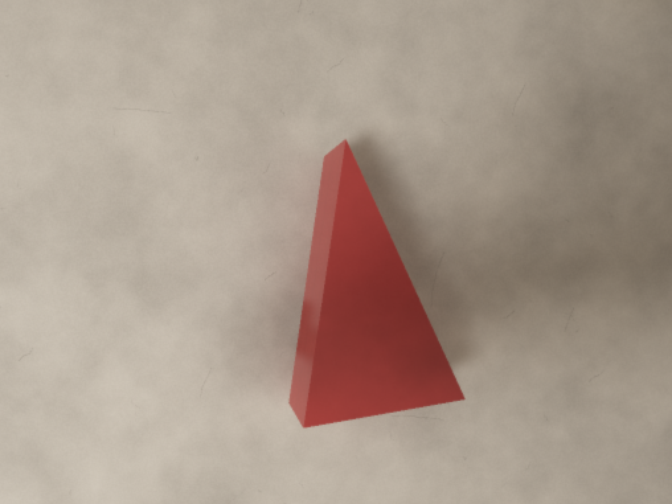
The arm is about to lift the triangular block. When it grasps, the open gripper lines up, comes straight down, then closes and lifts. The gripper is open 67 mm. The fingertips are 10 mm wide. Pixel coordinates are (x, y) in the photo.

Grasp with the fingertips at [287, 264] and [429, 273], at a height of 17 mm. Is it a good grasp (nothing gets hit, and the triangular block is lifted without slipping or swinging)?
Yes.
